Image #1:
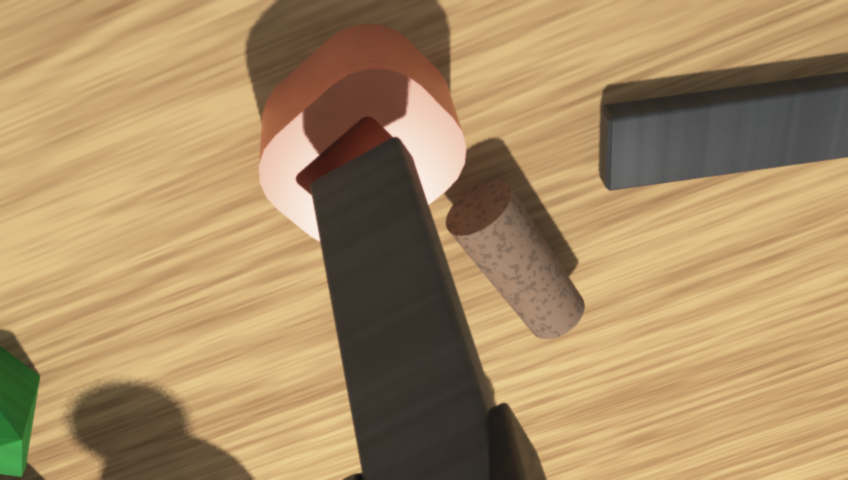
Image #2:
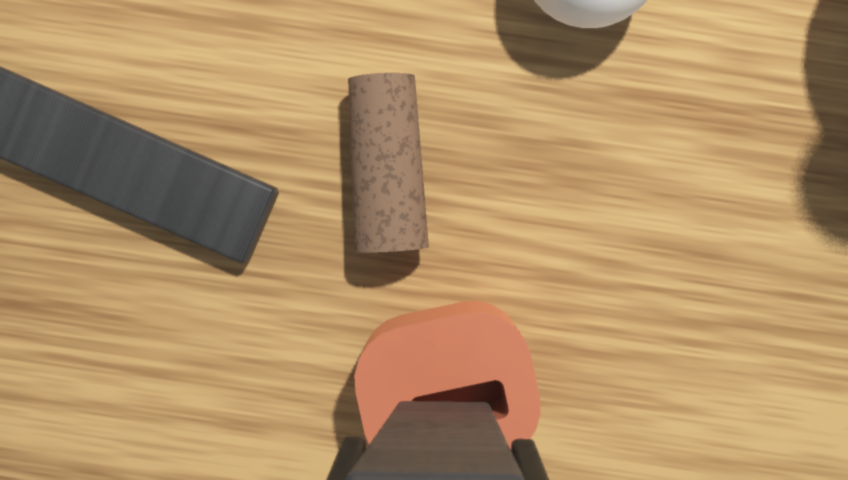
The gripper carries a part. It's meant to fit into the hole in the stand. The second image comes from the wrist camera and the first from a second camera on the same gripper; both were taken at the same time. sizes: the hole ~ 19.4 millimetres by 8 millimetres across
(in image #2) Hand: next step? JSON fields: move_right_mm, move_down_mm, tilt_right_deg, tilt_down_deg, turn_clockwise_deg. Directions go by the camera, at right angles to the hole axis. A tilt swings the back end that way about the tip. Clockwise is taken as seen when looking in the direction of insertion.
{"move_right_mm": 3.4, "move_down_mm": -0.5, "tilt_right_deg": 1, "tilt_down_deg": 8, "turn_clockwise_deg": -13}

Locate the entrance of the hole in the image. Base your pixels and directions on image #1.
(344, 160)

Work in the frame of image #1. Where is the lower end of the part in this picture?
(361, 169)

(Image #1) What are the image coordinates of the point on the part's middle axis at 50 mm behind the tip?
(416, 386)

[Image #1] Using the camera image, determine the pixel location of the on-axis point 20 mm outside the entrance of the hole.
(349, 219)

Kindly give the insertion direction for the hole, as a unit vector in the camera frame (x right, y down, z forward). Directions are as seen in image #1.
[-0.11, -0.57, 0.81]

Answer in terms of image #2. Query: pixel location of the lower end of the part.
(443, 419)

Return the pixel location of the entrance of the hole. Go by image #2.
(459, 407)

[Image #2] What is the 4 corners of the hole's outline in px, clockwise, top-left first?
(408, 398), (502, 378), (510, 416), (417, 436)

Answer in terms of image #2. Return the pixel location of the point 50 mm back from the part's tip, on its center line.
(440, 455)

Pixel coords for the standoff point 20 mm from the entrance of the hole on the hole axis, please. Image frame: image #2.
(463, 432)

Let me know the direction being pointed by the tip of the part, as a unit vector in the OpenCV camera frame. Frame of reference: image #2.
[0.03, 0.09, 1.00]

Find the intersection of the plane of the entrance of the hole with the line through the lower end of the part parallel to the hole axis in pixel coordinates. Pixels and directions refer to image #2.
(442, 410)

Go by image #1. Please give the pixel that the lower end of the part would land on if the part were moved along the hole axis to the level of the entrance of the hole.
(358, 149)

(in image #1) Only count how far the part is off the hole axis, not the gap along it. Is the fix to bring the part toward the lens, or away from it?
Away from the lens, 2 mm.

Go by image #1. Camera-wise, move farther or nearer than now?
Farther
